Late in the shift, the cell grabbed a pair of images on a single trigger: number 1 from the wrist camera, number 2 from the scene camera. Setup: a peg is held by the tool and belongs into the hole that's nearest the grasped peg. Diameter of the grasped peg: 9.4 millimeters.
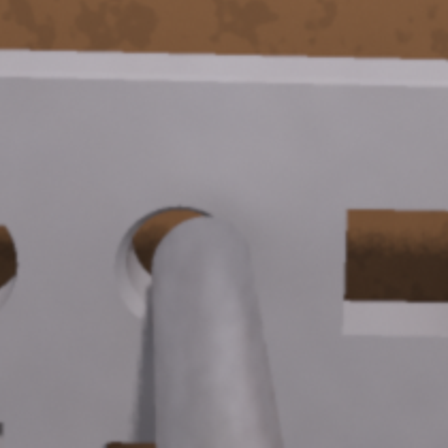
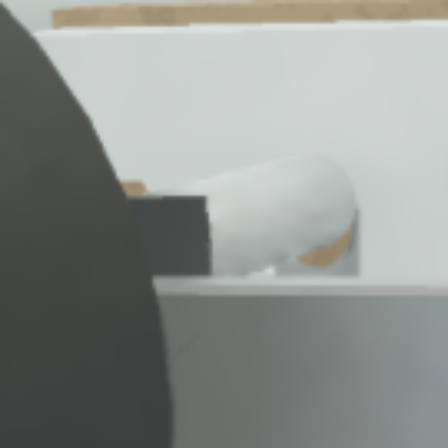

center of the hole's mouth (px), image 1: (178, 268)
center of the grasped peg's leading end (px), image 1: (201, 264)
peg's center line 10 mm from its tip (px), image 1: (209, 341)
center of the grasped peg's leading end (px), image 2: (309, 201)
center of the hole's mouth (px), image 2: (298, 220)
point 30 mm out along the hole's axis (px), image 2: (150, 258)
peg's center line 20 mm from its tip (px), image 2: (248, 220)
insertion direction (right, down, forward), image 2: [0.28, -0.11, 0.95]
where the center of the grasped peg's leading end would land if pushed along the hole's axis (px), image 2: (320, 198)
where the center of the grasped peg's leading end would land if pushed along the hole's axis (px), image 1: (204, 247)
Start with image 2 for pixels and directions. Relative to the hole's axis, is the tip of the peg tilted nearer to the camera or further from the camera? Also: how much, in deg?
9.7 degrees further
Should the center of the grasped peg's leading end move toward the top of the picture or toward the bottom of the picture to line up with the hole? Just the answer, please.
down
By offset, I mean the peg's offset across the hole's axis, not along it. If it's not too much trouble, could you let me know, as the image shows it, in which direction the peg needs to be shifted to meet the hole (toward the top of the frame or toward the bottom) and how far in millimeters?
Toward the bottom of the frame, 2 mm
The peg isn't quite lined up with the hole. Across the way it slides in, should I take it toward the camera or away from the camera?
away
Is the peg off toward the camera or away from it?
toward
